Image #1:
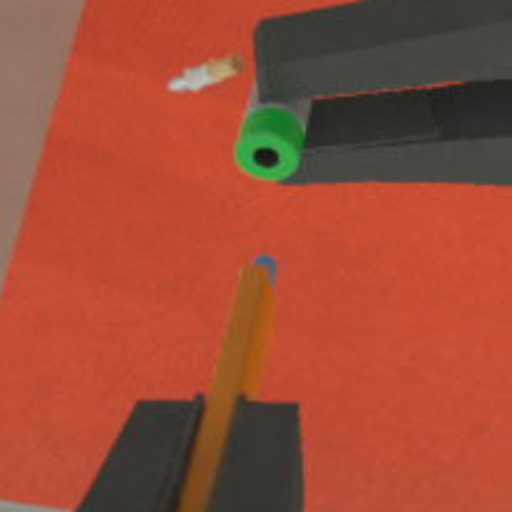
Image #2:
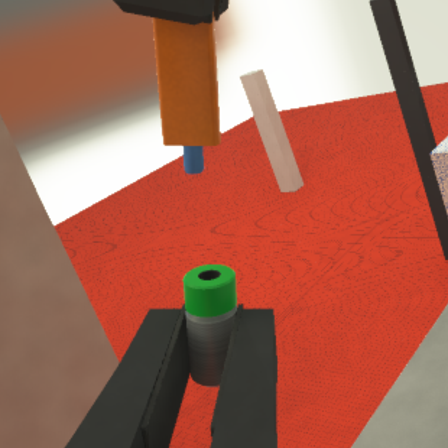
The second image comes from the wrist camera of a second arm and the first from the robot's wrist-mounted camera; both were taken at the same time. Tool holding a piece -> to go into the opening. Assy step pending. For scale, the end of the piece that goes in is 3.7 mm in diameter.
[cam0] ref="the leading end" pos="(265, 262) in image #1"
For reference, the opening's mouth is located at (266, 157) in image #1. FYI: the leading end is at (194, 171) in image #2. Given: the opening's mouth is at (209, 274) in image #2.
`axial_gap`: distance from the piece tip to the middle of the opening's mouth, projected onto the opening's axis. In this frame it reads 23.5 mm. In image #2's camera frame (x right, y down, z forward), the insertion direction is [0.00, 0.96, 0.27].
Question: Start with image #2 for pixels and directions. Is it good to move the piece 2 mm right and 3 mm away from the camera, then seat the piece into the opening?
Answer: Yes. It's already straight, so go ahead.
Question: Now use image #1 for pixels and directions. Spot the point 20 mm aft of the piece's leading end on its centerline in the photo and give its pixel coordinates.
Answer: (239, 370)
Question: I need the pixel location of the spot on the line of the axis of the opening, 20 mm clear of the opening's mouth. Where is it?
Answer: (243, 242)
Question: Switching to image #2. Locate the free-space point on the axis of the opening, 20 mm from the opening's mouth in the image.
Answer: (203, 182)
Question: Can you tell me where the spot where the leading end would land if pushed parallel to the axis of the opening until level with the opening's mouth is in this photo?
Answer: (202, 283)
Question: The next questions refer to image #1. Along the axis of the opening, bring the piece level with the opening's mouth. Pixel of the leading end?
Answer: (289, 160)
